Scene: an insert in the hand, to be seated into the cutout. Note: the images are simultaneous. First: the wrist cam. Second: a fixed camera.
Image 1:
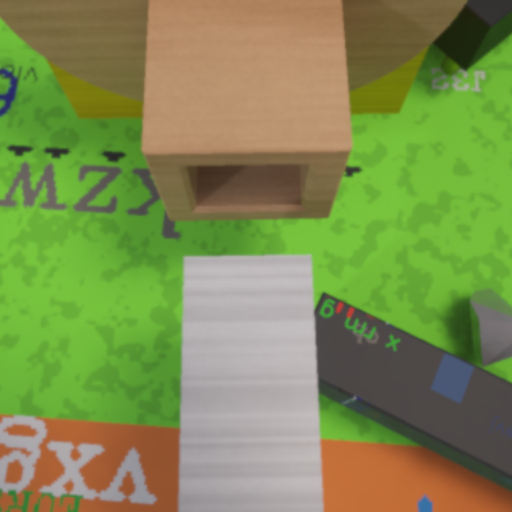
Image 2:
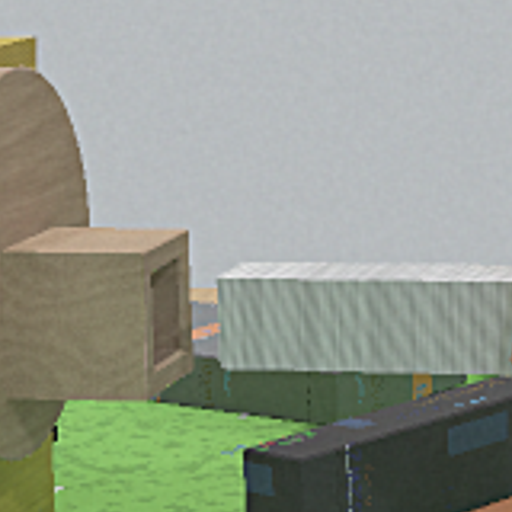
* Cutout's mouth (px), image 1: (248, 190)
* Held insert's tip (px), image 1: (248, 271)
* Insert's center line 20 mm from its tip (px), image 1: (250, 407)
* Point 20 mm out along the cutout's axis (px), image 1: (250, 314)
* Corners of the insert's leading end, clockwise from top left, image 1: (184, 256), (311, 254), (302, 284), (196, 285)
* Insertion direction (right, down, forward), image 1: [-0.01, -0.94, 0.33]
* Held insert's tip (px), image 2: (231, 314)
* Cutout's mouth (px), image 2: (168, 313)
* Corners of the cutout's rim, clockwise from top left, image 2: (152, 275), (181, 259), (185, 349), (155, 368)
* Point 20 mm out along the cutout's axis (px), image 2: (263, 314)
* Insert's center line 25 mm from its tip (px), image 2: (352, 316)
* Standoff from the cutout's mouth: 13.4 mm
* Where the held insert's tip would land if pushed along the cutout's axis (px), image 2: (168, 313)
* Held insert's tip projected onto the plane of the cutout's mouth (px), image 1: (247, 190)
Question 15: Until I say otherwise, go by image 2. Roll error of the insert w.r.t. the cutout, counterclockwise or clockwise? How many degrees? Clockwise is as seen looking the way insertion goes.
0°
